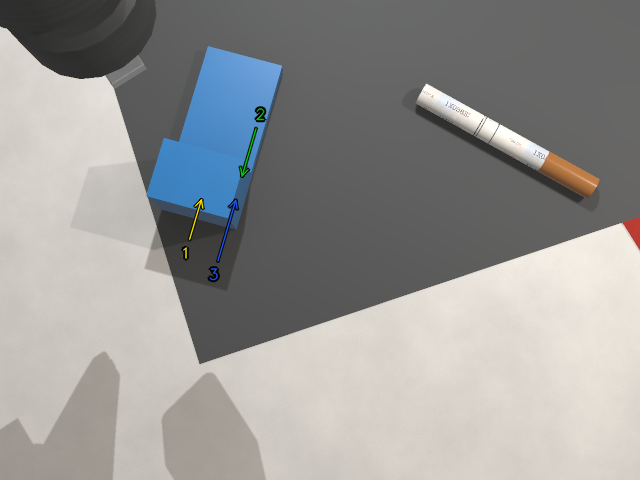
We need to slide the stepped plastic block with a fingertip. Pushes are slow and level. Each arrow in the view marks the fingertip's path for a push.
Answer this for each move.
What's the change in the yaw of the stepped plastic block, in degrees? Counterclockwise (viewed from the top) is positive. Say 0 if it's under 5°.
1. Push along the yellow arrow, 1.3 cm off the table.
0
